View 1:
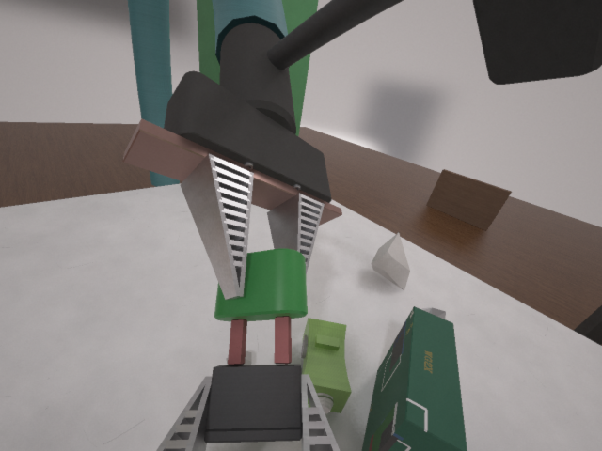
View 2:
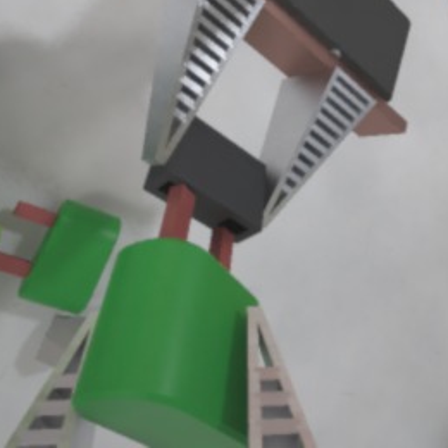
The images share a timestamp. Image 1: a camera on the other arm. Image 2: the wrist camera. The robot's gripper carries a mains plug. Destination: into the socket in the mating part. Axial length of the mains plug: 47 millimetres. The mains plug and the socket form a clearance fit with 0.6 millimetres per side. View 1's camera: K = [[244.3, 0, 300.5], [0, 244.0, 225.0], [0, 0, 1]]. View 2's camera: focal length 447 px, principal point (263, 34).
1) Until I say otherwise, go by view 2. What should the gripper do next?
Twist the mains plug 18.6° counterclockwise, as seen from its back end. Then slide it straight in.
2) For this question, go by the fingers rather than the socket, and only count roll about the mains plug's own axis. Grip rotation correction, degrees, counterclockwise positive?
-28.1°
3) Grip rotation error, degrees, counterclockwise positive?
+28.1°
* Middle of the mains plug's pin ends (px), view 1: (259, 364)
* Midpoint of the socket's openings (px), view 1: (258, 365)
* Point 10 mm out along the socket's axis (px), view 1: (260, 340)
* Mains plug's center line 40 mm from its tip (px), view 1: (262, 273)
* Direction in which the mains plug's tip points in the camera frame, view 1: [0.03, 0.89, -0.45]
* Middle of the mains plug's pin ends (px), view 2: (204, 212)
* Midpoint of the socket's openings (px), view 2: (204, 210)
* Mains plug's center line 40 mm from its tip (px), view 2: (174, 386)
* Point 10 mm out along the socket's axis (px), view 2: (198, 244)
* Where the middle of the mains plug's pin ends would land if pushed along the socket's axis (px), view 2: (204, 210)
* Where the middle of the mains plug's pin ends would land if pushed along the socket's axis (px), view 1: (258, 365)
